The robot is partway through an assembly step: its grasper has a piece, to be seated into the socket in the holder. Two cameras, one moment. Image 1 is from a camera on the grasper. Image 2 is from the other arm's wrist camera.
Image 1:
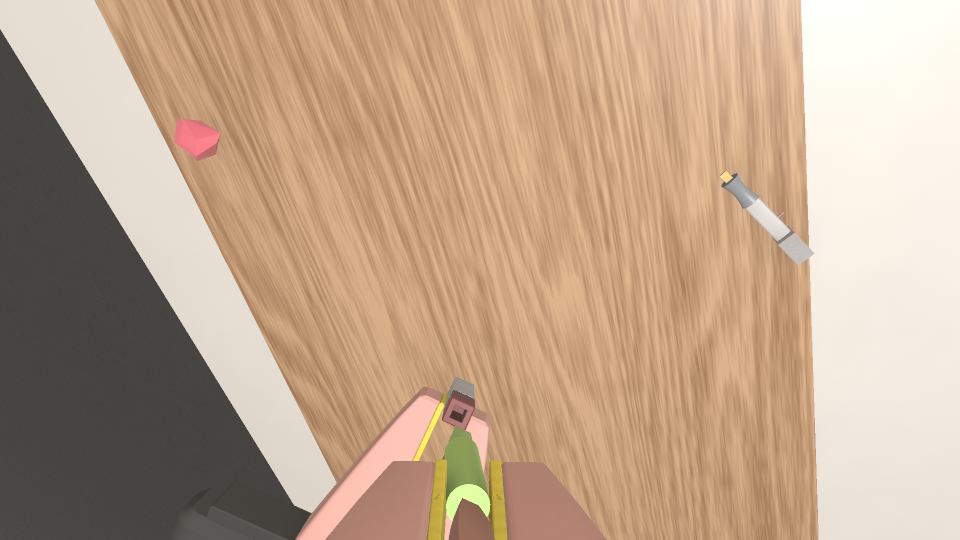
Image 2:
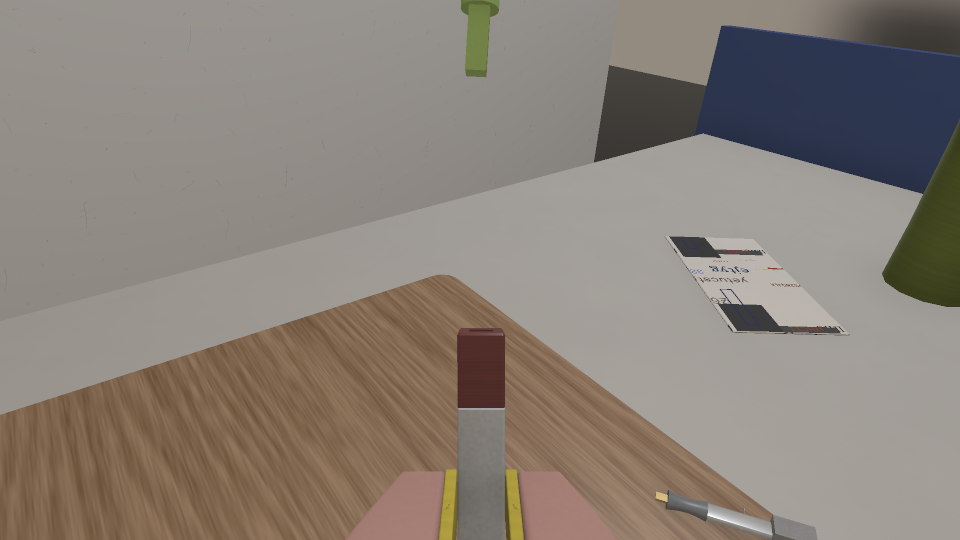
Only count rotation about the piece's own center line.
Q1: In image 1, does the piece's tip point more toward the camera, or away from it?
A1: Away
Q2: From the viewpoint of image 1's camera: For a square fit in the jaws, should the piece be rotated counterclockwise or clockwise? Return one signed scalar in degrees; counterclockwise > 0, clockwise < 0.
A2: 25
